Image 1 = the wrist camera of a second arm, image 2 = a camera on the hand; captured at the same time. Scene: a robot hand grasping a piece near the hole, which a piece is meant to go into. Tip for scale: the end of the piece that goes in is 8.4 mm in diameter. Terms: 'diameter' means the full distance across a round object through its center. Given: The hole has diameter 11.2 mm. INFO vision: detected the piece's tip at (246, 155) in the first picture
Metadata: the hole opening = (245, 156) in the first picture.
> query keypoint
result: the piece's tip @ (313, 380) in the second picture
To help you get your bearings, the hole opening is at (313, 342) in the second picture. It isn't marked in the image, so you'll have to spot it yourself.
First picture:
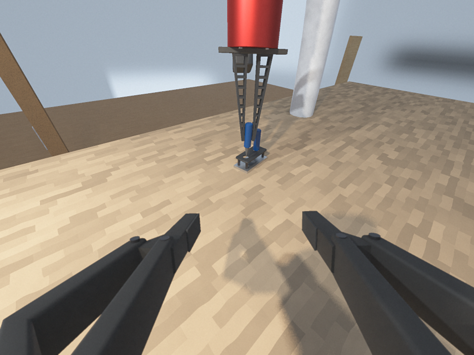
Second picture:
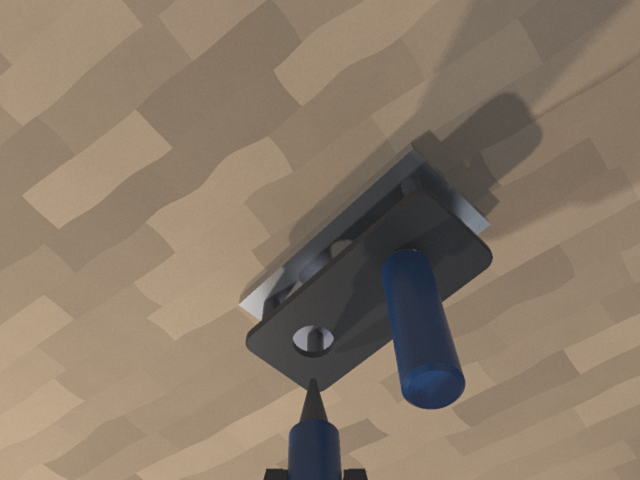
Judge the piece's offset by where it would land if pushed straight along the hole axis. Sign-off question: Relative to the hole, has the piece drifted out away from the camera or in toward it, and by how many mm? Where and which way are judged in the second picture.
Out away from the camera, 7.5 mm
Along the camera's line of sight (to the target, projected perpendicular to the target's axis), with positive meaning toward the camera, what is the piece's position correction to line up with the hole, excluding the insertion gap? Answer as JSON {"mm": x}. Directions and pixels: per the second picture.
{"mm": 7.5}
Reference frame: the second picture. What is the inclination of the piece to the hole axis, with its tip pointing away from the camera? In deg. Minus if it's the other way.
0
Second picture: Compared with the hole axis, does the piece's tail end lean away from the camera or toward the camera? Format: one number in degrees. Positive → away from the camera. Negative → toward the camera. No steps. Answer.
0
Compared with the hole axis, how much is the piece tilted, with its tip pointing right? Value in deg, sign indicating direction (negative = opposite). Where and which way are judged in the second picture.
-1
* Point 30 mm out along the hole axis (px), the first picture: (246, 141)
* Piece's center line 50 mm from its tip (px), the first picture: (248, 128)
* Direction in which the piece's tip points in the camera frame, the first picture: [-0.05, 0.79, 0.61]
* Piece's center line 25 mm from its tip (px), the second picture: (314, 459)
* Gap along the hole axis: 6.5 mm
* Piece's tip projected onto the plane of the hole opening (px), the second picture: (313, 363)
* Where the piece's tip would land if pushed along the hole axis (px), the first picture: (246, 158)
